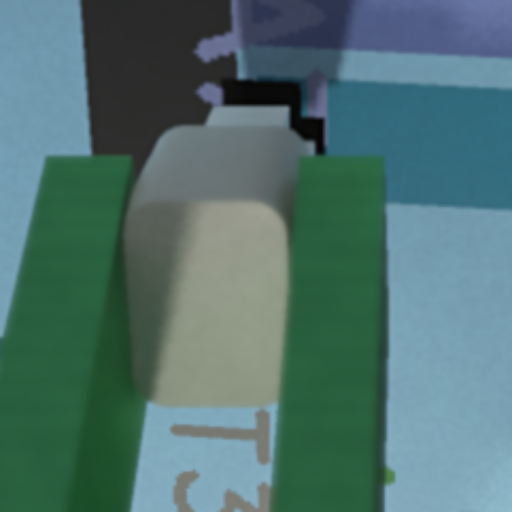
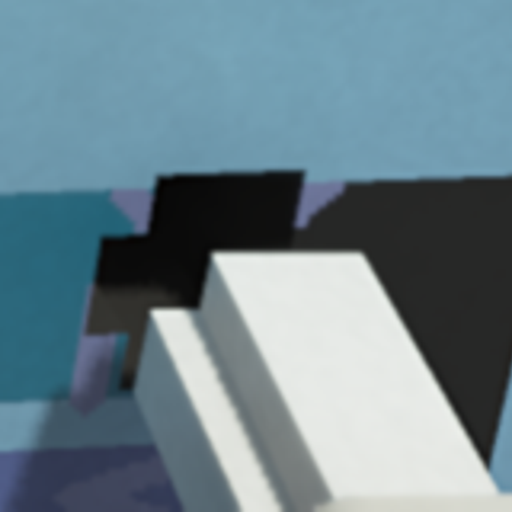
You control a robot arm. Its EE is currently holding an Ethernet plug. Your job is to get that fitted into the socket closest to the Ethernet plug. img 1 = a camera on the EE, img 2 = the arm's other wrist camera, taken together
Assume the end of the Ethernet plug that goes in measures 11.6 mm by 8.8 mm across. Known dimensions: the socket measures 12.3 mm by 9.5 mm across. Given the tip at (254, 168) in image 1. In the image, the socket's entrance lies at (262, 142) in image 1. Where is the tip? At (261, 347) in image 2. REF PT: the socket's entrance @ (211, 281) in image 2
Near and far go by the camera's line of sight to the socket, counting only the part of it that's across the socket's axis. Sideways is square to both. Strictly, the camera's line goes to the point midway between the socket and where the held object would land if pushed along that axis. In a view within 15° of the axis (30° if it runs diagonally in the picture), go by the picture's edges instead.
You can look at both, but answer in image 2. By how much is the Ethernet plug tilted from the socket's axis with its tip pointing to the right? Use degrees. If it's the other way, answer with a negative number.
7
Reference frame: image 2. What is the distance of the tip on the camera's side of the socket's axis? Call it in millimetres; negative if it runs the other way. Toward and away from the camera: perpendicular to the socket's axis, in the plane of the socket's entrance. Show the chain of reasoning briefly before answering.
Image 2: tip at (261, 347), socket at (211, 281)
Image 1: tip at (254, 168), socket at (262, 142)
Let g be the gap along the axis, d the offset away from image 2's camera, and s the offset to the right in image 2
s ≈ 0.1 mm
In image 2 it looks 3.3 mm out along the axis: 0.72 g + 0.7 d = 3.3
In image 1 it looks 0.2 mm across the axis (right is positive): -0.87 d - 0.49 s = 0.2
Solving: g = 4.9 mm, d = -0.3 mm
Final answer: 0.3
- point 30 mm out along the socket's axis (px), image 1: (193, 296)
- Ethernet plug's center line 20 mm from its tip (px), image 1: (228, 246)
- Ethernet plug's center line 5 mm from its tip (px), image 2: (306, 436)
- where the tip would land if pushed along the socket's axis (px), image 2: (210, 275)
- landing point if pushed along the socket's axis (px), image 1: (263, 146)
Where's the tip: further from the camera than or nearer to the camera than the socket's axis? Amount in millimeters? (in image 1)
0.3 mm further
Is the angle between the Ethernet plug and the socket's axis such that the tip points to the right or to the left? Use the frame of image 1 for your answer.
left
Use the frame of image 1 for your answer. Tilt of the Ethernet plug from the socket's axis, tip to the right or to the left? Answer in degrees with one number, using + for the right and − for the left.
-2
